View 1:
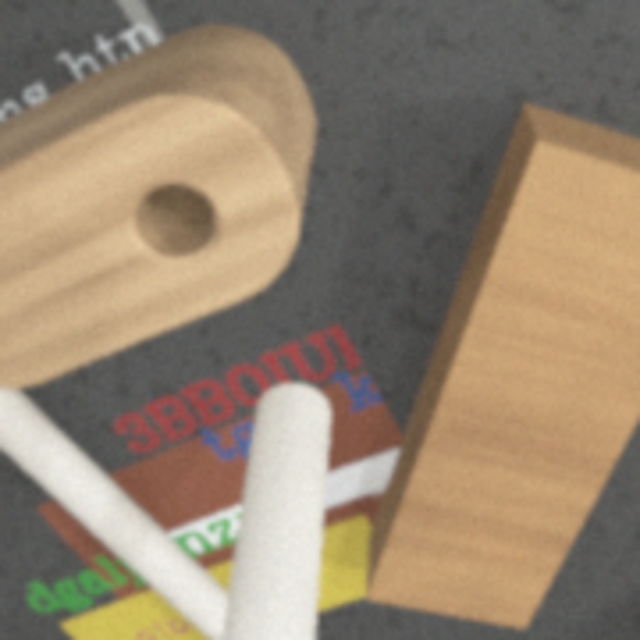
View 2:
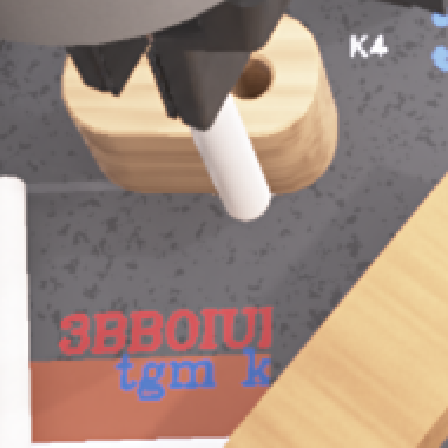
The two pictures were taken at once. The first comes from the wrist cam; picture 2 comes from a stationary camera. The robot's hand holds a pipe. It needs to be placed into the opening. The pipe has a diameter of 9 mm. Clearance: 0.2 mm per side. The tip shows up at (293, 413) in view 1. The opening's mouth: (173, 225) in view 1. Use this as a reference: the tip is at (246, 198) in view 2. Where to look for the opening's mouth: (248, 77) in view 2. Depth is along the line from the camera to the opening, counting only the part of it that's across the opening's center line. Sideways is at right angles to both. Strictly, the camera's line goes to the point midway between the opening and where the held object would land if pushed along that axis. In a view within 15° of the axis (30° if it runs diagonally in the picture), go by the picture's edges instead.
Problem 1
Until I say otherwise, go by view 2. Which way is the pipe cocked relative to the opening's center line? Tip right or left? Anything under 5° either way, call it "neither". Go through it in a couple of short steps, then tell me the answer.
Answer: Tip at (246, 198)
30 mm back along its center line: (220, 136)
If it were straight, that would be at (220, 136)
The difference has a component of 0.0 px right
At about 5.61 px/mm, that's 0.0 / 5.61 = 0.0 mm
Its rear end leans asin(0.0 / 30) = 0° that way
Answer: neither
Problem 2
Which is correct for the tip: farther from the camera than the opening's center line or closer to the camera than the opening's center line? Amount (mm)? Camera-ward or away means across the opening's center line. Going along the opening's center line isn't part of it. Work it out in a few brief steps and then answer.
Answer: View 2: tip at (246, 198), opening at (248, 77)
View 1: tip at (293, 413), opening at (173, 225)
Let g be the gap along the axis, d the offset away from view 2's camera, and s the offset to the right in view 2
s ≈ -9.1 mm
In view 2 it looks -21.4 mm out along the axis: 0.45 g + 0.89 d + 0.02 s = -21.4
In view 1 it looks 16.3 mm out along the axis: 0.47 g - 0.26 d - 0.85 s = 16.3
Solving: g = 3.9 mm, d = -25.8 mm
Answer: closer, 25.8 mm
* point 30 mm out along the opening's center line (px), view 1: (117, 371)
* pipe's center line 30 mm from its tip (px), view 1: (273, 590)
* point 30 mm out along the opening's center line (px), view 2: (223, 10)
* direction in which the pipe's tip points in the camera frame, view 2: [0.08, 0.53, 0.85]
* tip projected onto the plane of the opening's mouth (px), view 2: (249, 205)
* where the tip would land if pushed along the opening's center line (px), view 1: (296, 394)
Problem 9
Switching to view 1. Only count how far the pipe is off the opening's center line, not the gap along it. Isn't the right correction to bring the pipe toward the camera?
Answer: Yes
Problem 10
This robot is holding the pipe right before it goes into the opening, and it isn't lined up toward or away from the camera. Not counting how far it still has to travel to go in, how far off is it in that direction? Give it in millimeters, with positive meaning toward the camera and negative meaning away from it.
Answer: -19.8 mm
